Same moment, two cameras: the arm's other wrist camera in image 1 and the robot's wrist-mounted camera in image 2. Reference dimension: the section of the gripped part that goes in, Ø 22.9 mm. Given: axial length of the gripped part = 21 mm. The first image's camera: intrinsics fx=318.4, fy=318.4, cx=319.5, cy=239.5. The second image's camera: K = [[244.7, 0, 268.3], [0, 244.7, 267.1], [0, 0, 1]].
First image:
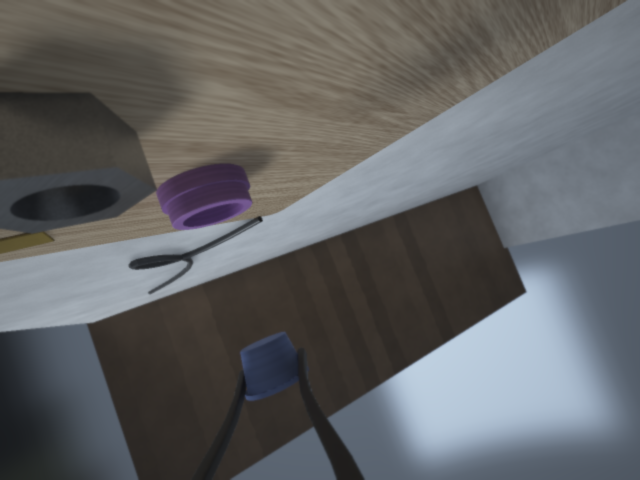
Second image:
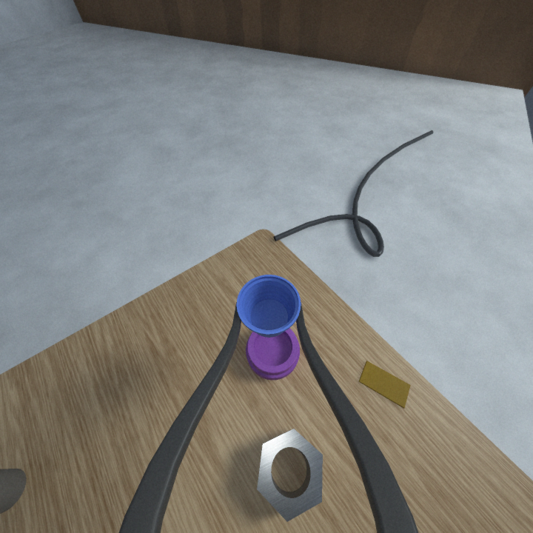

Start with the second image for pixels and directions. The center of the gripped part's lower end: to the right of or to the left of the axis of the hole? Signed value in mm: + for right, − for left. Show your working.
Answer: Leading end at (269, 317), hole at (272, 345)
Gap along the axis ≈ 68.0 mm
Pushed straight in, it lands at (269, 351)
Its miss has a component of 3.2 px left
Scale that way ≈ 1.25 px/mm
Offset = 3.2 / 1.25 = 2.6 mm
Answer: -2.6
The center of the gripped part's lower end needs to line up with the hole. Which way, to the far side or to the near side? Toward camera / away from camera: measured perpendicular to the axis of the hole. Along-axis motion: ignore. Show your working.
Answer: The second image: leading end at (269, 317), hole at (272, 345)
The first image: leading end at (263, 341), hole at (214, 215)
Let g be the gap along the axis, d the offset away from the second image's camera, and s the offset to the right in the second image
s ≈ -2.5 mm
In the second image it looks 15.2 mm out along the axis: 0.29 g + 0.96 d + 0.02 s = 15.2
In the first image it looks 64.6 mm out along the axis: 0.97 g + 0.23 d + 0.07 s = 64.6
Solving: g = 67.9 mm, d = -4.6 mm
Answer: Far side
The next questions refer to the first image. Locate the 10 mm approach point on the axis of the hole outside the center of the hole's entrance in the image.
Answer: (221, 233)
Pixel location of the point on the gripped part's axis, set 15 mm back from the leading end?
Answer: (274, 371)
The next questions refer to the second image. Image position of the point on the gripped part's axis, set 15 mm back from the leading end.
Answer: (268, 306)
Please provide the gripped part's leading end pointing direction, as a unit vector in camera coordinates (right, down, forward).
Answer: [0.02, 0.53, 0.85]
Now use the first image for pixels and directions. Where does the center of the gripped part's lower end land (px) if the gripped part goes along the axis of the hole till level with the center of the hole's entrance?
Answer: (215, 212)
